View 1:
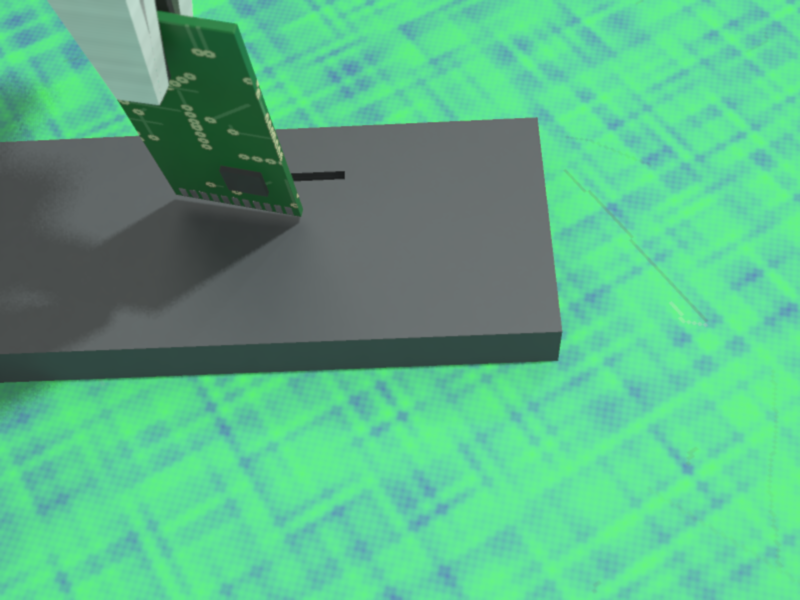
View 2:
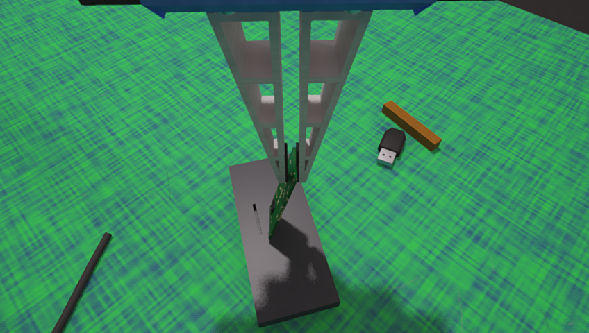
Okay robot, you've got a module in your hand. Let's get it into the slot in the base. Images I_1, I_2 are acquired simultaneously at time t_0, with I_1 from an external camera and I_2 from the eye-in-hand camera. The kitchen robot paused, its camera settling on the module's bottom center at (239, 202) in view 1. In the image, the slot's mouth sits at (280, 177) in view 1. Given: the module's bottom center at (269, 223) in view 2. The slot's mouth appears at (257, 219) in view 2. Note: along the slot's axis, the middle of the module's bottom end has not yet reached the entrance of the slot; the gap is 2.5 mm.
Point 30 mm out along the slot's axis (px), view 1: (256, 63)
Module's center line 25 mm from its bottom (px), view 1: (210, 143)
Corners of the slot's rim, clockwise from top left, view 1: (216, 176), (345, 170), (344, 179), (216, 185)
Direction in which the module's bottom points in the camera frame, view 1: [0.06, 0.30, 0.95]
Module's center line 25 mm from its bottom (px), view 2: (278, 203)
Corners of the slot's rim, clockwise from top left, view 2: (252, 204), (255, 203), (262, 234), (259, 235)
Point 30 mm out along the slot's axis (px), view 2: (253, 195)
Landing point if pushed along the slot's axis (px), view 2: (270, 225)
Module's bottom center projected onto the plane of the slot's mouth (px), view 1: (241, 210)
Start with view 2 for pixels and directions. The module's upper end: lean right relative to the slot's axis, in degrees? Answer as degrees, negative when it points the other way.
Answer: 15.7
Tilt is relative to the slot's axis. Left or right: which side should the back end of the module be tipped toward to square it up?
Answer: Left
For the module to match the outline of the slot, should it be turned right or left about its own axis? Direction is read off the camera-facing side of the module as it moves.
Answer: Right
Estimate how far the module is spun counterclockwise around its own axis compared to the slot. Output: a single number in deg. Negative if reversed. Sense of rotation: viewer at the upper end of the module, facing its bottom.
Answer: -13.7
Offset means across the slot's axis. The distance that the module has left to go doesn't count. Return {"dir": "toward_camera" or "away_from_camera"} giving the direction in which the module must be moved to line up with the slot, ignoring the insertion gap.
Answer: {"dir": "away_from_camera"}
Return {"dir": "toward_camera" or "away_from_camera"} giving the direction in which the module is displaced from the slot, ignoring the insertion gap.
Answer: {"dir": "toward_camera"}
